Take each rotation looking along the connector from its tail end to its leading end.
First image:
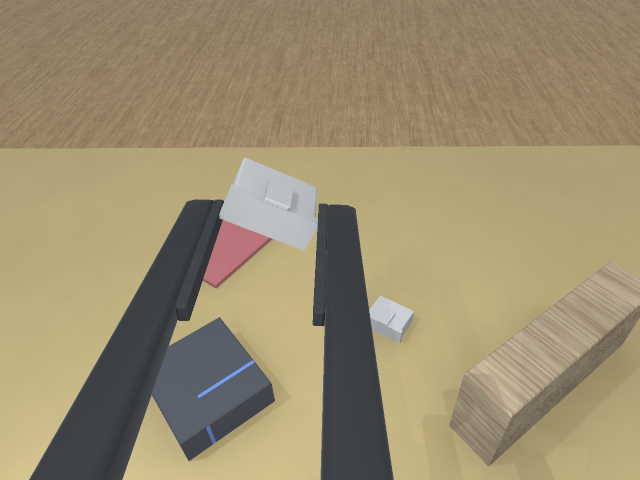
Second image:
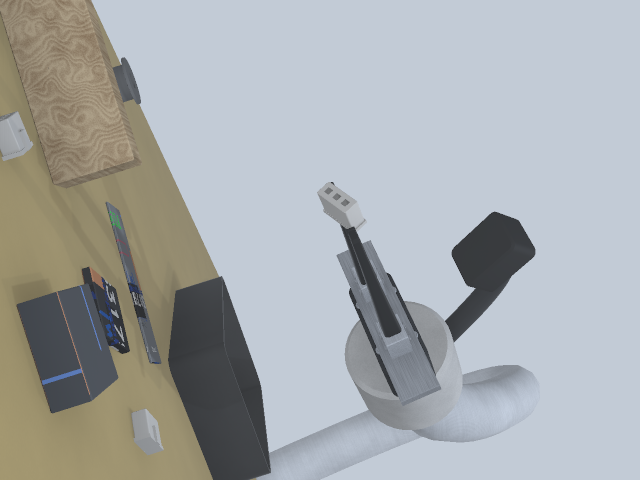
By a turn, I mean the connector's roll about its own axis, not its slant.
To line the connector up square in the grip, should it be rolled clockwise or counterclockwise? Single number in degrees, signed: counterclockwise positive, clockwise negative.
24

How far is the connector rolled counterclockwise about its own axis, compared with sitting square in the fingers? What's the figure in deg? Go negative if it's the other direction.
-24
